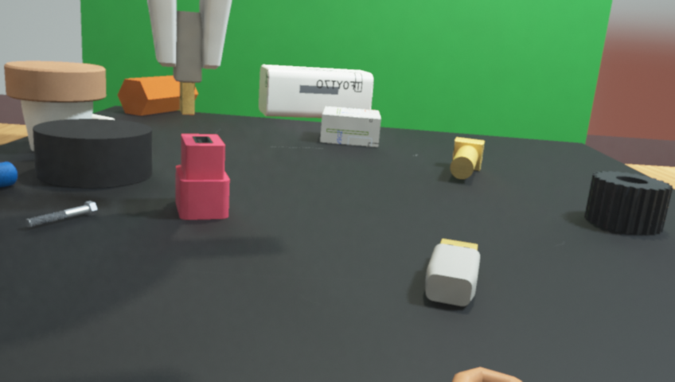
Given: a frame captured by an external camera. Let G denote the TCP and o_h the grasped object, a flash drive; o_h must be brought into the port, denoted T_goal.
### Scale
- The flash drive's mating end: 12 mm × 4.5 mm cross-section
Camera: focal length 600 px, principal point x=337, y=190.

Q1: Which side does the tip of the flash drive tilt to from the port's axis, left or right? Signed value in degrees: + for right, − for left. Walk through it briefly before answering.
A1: Tip at x=186, y=112
30 mm back along its center line: x=187, y=30
If it were straight, that would be at x=187, y=30
The difference has a component of 0.0 px right
At about 2.83 px/mm, that's 0.0 / 2.83 = 0.0 mm
Its rear end leans asin(0.0 / 30) = 0° that way
=> 0
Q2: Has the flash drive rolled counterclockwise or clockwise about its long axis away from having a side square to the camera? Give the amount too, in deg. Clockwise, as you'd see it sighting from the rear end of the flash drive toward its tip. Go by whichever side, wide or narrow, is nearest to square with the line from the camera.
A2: Counterclockwise, 5°
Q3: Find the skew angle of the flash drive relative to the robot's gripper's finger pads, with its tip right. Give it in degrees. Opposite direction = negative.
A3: 0
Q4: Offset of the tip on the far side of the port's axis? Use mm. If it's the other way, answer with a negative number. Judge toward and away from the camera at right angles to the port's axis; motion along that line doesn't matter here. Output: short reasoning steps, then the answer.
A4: Tip at x=186, y=112, port at x=202, y=139
Gap along the axis ≈ 9.7 mm
Pushed straight in, it lands at x=186, y=137
Its miss has a component of 1.6 px away from the camera
Scale that way ≈ 0.51 px/mm
Offset = 1.6 / 0.51 = 3.1 mm
=> 3.1
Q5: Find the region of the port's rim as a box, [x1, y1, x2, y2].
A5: [194, 136, 211, 143]
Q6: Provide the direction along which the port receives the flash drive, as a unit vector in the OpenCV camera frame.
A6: [-0.08, 0.96, 0.27]
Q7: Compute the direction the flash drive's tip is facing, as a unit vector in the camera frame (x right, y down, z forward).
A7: [-0.08, 0.96, 0.27]
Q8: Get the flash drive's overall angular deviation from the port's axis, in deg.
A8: 0°
